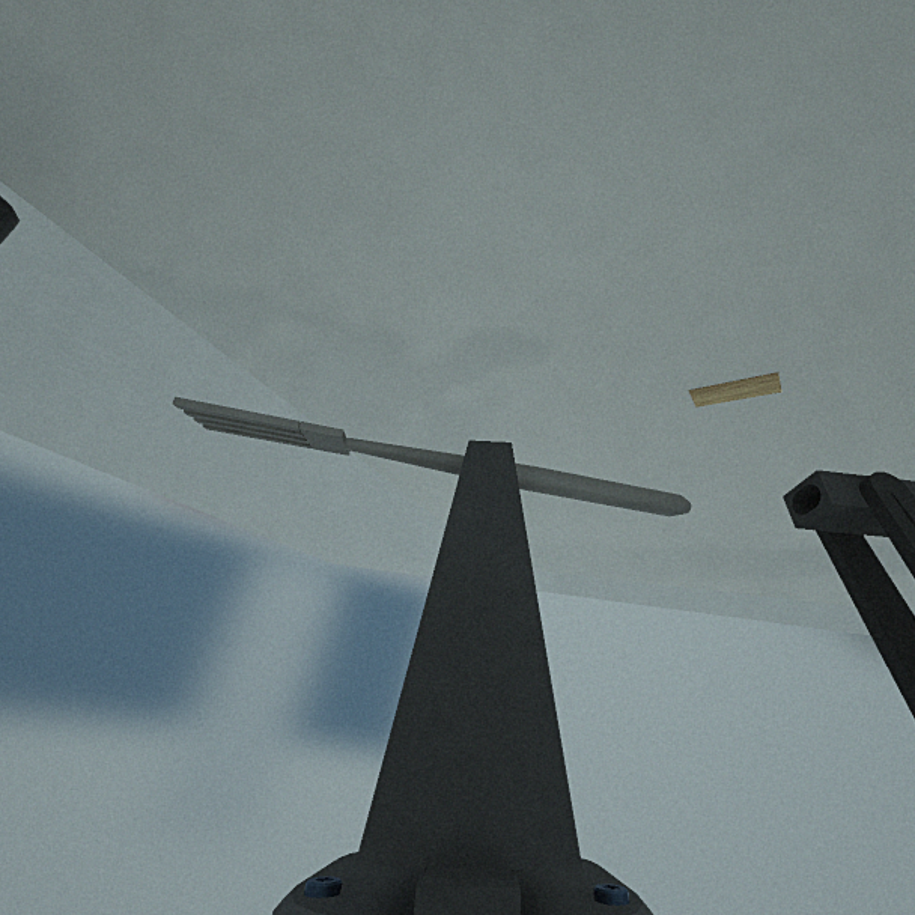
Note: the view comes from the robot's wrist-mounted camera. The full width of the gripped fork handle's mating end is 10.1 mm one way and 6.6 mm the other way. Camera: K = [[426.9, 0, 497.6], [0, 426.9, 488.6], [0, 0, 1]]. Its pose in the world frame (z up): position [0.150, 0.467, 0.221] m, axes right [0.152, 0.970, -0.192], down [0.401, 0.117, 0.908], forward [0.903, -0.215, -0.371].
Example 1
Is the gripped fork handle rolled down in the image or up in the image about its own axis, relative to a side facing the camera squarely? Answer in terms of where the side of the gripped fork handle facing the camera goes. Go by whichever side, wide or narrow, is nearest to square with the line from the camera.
Up

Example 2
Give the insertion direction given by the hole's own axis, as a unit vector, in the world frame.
[0.28, 0.95, -0.14]

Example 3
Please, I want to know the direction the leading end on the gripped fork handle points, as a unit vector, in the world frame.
[0.40, 0.91, -0.10]

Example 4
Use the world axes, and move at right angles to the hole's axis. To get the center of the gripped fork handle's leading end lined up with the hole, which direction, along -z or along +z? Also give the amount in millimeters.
-z, 6.9 mm

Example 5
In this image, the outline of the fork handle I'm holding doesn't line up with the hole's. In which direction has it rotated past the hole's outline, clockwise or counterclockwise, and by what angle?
Clockwise, 21.8°.

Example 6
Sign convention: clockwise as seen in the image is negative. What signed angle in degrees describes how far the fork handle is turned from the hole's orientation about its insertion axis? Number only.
-21.8

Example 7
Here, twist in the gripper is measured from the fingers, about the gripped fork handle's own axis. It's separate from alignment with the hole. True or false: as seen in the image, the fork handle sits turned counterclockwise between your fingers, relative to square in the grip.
False

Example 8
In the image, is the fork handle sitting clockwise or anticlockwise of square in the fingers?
clockwise

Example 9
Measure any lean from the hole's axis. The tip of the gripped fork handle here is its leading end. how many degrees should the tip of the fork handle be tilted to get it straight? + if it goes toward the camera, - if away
+6.1°

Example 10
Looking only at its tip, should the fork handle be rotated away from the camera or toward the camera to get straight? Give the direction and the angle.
Toward the camera, 6.1°

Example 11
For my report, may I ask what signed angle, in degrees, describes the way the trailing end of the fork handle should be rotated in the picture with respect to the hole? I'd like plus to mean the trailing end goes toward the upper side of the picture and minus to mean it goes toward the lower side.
-4.7°

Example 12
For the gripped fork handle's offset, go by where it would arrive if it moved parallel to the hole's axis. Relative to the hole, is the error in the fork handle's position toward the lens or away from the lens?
Toward the lens

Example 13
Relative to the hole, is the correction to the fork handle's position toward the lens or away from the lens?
Away from the lens

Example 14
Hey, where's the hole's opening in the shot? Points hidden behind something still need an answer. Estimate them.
(805, 499)

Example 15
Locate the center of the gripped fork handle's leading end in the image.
(685, 507)

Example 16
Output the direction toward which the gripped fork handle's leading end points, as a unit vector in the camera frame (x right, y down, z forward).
[0.96, 0.17, 0.20]

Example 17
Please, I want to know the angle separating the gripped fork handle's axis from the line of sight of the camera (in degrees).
54.7°

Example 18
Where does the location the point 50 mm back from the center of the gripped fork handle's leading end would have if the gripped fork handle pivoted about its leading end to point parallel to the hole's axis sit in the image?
(530, 492)

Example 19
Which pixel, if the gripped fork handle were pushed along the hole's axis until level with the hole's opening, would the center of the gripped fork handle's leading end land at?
(809, 520)
